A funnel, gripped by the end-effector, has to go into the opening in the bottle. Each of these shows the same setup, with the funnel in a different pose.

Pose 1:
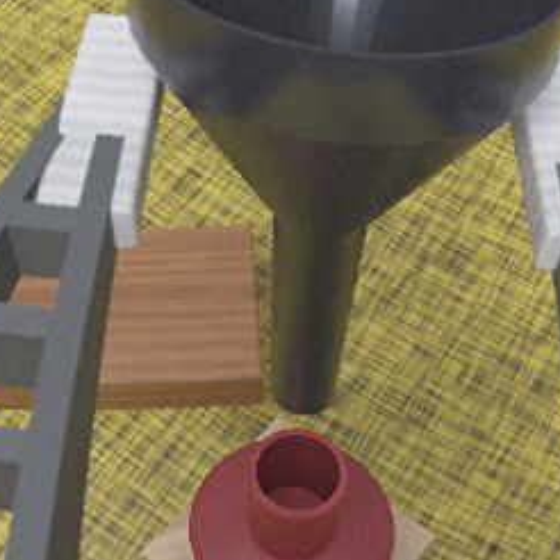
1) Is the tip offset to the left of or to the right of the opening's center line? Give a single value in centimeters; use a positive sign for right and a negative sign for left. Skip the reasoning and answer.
-0.07

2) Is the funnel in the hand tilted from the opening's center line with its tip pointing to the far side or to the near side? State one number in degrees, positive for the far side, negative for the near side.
-12

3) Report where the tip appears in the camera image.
(302, 390)

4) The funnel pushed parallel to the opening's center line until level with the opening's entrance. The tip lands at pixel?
(297, 442)

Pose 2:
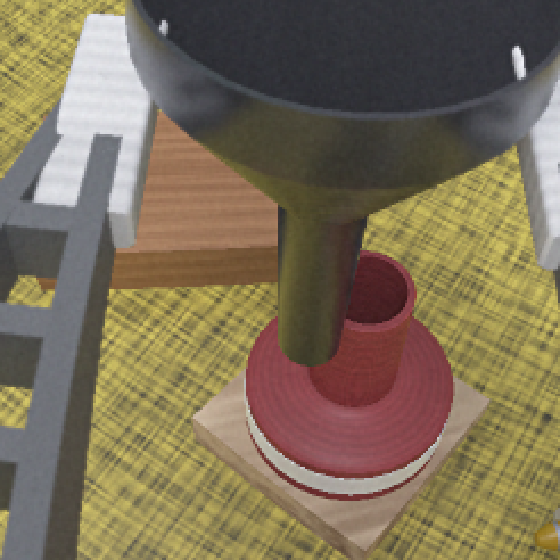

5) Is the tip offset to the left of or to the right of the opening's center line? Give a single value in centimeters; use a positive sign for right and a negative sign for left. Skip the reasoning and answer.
-0.87

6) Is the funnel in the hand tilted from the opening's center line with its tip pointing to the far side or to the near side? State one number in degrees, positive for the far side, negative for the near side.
0

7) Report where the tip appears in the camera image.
(309, 339)

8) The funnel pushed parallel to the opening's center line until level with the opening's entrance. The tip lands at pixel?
(309, 340)

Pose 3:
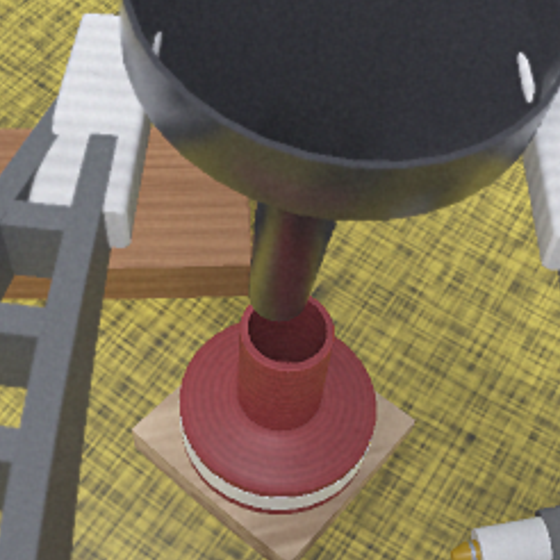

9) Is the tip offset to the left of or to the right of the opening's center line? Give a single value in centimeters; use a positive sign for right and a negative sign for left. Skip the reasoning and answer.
-0.25

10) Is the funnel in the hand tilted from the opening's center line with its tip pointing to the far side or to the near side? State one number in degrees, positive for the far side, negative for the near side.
+5

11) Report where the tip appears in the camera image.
(278, 294)

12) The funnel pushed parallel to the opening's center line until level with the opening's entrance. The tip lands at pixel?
(273, 333)

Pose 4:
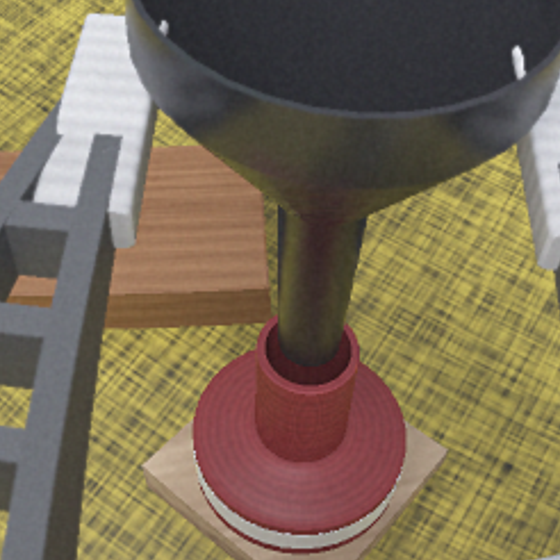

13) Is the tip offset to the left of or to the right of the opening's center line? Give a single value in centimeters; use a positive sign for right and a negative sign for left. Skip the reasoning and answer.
0.00

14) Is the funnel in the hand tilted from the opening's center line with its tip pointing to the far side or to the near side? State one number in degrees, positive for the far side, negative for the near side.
0

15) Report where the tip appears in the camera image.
(309, 340)

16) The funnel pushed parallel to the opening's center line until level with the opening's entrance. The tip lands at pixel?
(308, 348)

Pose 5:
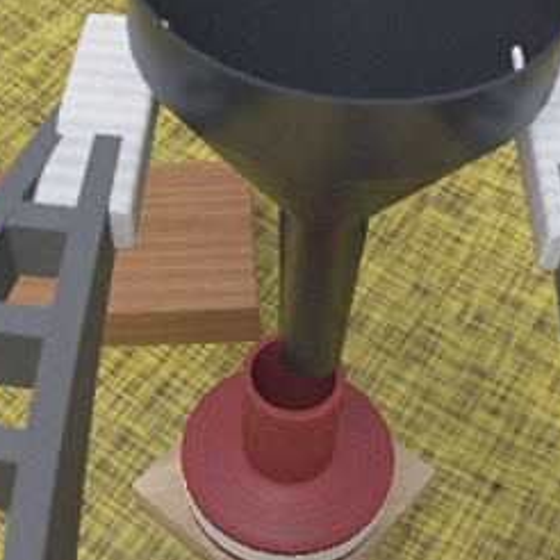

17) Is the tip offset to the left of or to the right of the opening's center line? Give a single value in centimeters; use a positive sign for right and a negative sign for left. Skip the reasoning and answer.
+0.24

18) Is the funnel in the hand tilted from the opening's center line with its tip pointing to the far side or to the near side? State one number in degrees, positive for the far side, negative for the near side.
-2

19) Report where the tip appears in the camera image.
(310, 351)

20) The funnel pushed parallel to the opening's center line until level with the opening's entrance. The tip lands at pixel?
(308, 368)

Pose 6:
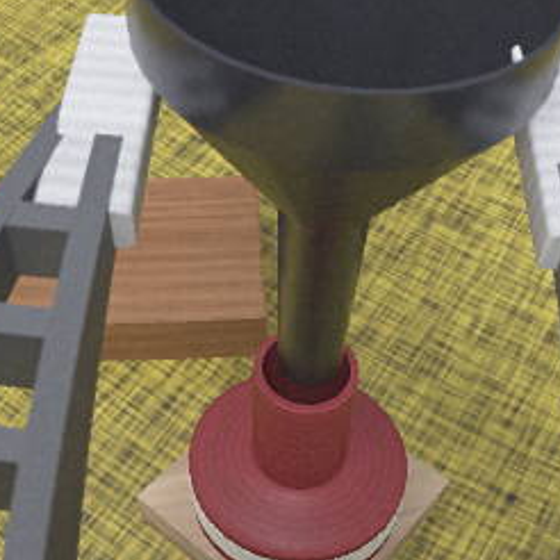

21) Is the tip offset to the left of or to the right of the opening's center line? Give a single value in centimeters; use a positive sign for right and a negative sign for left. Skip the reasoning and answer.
+0.05

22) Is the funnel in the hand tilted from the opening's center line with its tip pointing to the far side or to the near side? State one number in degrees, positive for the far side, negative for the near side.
0

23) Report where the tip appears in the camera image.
(309, 360)

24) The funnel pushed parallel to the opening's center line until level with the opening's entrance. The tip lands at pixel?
(309, 367)

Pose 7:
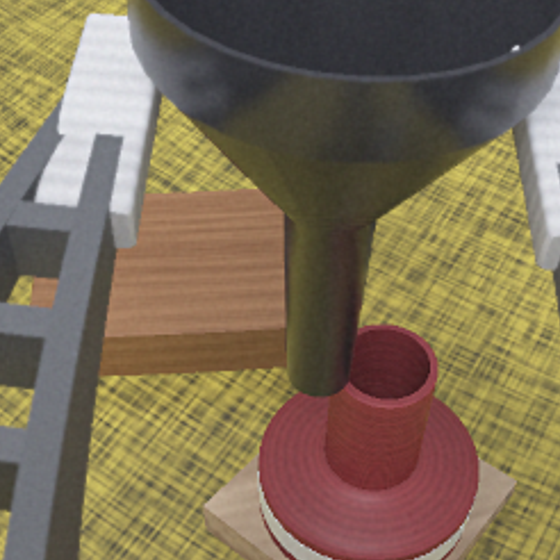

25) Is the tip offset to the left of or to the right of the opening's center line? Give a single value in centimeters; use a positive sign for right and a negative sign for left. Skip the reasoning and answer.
-1.11

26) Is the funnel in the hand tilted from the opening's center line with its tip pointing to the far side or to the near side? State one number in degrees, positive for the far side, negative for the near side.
0

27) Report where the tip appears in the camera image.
(318, 371)

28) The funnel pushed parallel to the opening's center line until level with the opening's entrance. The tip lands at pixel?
(318, 371)

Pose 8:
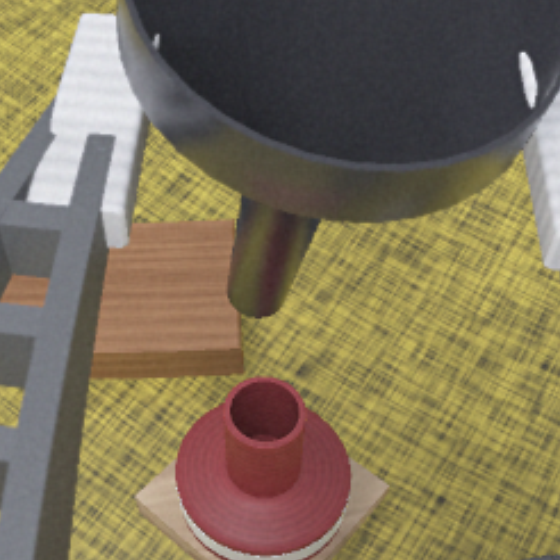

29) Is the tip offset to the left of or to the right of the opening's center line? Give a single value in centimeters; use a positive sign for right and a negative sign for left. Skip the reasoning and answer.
-0.23

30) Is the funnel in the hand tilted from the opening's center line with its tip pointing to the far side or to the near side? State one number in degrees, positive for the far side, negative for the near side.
+8

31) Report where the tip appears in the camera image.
(256, 290)

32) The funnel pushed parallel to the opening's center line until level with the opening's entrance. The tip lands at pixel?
(254, 414)
